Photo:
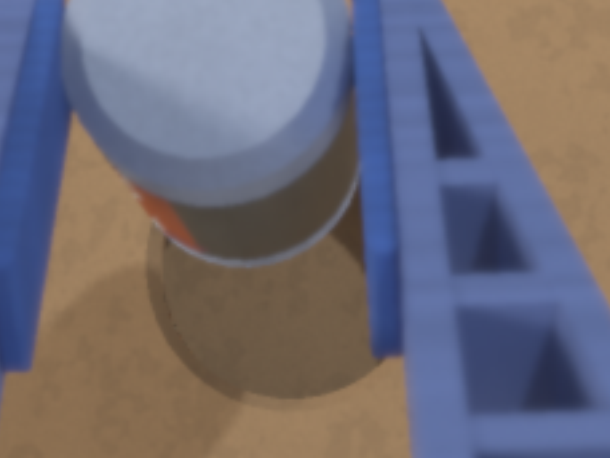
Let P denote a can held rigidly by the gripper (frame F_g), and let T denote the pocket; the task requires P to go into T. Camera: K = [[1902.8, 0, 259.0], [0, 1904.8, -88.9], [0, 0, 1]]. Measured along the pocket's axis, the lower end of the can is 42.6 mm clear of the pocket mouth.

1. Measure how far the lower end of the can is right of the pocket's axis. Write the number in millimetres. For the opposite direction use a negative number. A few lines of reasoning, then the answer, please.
Lower end at (247, 154), pocket at (290, 260)
Gap along the axis ≈ 42.6 mm
Pushed straight in, it lands at (273, 223)
Its miss has a component of 17.0 px left
Scale that way ≈ 8.44 px/mm
Offset = 17.0 / 8.44 = 2.0 mm
Answer: -2.0
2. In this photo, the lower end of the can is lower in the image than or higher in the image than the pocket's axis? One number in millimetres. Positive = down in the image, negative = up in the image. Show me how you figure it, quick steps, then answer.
Lower end at (247, 154), pocket at (290, 260)
Gap along the axis ≈ 42.6 mm
Pushed straight in, it lands at (273, 223)
Its miss has a component of 37.1 px up in the image
Scale that way ≈ 8.5 px/mm
Offset = 37.1 / 8.5 = 4.4 mm
Answer: -4.4
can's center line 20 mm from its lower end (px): (230, 111)
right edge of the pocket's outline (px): (424, 259)
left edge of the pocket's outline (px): (158, 262)
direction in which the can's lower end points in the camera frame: [0.07, 0.31, 0.95]
